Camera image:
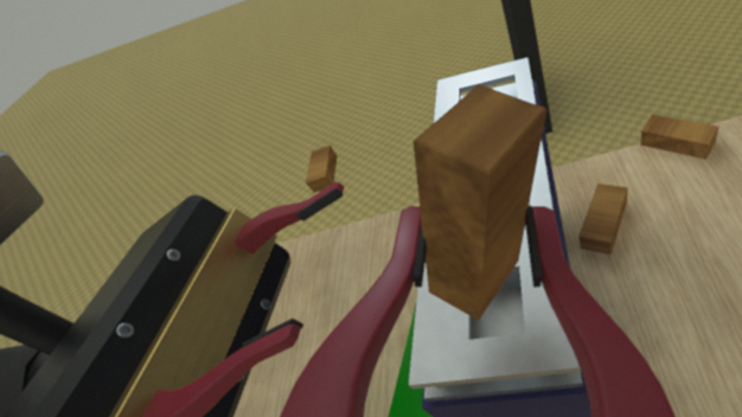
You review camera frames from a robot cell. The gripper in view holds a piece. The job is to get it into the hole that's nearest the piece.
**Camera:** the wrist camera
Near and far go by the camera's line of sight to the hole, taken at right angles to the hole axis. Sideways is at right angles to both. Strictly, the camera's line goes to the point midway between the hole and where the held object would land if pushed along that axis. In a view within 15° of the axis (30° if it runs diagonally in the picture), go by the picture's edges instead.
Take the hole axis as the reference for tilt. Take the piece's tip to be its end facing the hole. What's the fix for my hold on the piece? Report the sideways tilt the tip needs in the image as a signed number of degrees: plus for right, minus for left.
16°

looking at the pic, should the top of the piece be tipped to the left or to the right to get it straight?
left

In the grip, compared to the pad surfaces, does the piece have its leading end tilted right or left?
Left

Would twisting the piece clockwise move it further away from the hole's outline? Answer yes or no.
Yes

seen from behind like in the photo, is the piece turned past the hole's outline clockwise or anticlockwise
clockwise

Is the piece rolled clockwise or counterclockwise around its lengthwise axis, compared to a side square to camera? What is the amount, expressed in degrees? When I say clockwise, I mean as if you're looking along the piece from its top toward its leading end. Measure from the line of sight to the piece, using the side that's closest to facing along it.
Clockwise, 29°

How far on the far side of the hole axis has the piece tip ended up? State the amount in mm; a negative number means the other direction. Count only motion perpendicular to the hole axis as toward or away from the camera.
-6

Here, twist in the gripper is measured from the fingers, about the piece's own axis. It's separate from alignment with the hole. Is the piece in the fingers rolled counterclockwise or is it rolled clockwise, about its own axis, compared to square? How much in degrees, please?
Clockwise, 31°
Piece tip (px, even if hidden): [475, 277]
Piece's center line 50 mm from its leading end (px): [482, 137]
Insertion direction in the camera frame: [0.26, 0.62, 0.74]
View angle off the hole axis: 31°
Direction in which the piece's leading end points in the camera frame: [-0.03, 0.65, 0.76]
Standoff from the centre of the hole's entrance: 27 mm
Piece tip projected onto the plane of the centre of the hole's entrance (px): [497, 319]
